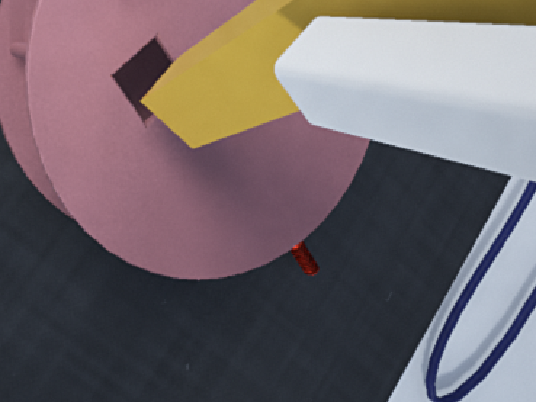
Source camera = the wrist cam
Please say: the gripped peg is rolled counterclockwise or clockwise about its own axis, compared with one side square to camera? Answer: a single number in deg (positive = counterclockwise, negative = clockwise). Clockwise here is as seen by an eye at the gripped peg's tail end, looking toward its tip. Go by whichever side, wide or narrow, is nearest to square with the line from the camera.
18
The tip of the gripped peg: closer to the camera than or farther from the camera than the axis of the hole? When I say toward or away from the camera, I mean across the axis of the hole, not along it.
Farther
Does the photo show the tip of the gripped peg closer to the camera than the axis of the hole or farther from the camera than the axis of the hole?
Farther
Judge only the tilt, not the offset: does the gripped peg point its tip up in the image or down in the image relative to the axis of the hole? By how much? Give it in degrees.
20 degrees down
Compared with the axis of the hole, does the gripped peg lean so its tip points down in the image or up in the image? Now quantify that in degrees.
20 degrees down
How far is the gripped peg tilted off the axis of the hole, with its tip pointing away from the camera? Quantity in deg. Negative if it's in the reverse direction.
16
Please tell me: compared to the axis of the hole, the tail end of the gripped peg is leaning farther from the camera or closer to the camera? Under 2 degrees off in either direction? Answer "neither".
Closer
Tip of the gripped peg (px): (185, 101)
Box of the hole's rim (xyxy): [112, 35, 190, 125]
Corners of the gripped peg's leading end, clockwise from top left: (178, 57), (229, 102), (192, 148), (140, 101)
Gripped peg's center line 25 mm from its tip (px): (233, 75)
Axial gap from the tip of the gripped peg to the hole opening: 13.3 mm
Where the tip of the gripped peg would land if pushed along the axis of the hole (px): (155, 93)
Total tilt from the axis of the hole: 26 degrees
